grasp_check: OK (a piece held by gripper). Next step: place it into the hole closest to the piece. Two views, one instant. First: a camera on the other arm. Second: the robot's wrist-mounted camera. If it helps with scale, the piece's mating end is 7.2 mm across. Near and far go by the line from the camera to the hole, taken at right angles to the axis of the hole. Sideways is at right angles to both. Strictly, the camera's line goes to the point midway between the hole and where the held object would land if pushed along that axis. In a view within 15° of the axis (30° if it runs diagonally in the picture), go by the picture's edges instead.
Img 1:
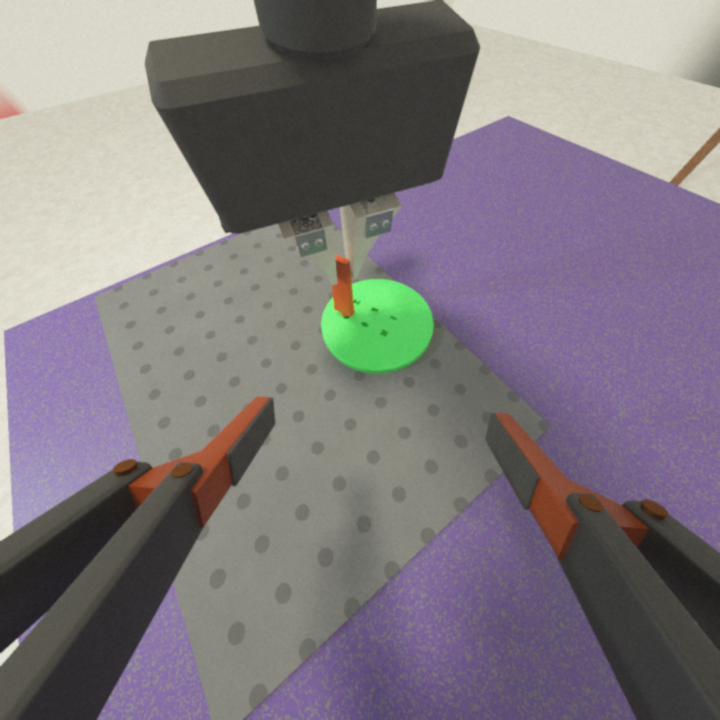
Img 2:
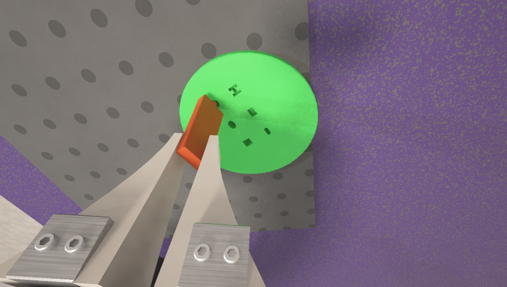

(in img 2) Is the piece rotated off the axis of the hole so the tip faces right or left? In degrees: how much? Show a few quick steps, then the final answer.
Tip at (212, 104)
50 mm back along its center line: (198, 142)
If it were straight, that would be at (193, 145)
The difference has a component of 3.1 px right
At about 1.91 px/mm, that's 3.1 / 1.91 = 1.6 mm
Its rear end leans asin(1.6 / 50) = 2° that way, so its tip points left
So: Left, 2 deg

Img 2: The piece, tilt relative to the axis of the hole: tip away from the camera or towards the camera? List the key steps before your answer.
If it were straight, the piece would be seen about 29° from end-on
It's seen about 25° from end-on
Its rear end leans 29 - 25 = 4° towards the camera, so its tip points away from the camera
So: Away
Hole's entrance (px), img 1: (346, 316)
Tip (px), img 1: (344, 314)
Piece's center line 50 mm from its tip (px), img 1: (341, 274)
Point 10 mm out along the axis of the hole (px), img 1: (345, 309)
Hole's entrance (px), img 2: (214, 104)
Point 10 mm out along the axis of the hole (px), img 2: (211, 111)
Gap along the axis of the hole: 2.1 mm
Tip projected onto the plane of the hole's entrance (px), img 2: (212, 103)
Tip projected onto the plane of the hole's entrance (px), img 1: (344, 315)
